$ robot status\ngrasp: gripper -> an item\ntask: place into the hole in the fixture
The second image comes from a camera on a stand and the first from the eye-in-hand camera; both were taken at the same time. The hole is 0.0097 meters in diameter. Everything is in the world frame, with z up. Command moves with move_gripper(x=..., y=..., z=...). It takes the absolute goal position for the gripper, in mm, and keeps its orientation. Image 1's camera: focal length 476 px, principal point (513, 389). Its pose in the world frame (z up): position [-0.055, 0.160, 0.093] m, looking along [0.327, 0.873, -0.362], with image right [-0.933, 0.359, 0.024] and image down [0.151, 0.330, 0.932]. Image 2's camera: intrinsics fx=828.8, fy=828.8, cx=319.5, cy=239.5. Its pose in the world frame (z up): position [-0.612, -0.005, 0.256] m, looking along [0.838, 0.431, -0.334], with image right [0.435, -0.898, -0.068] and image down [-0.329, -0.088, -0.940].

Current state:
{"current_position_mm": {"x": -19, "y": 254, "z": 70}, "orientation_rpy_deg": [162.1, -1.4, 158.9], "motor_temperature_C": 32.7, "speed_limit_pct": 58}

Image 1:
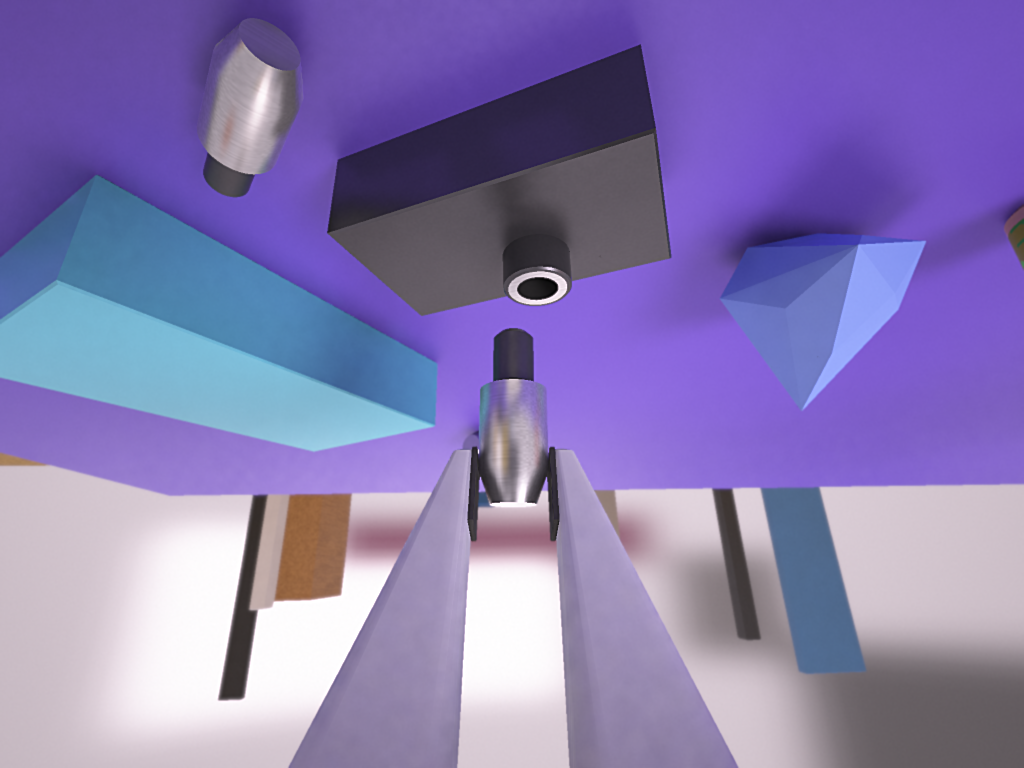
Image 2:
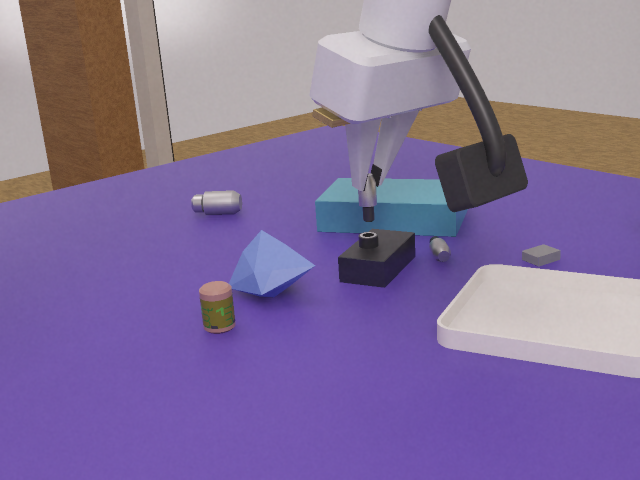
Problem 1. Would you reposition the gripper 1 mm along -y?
move_gripper(x=-19, y=253, z=70)
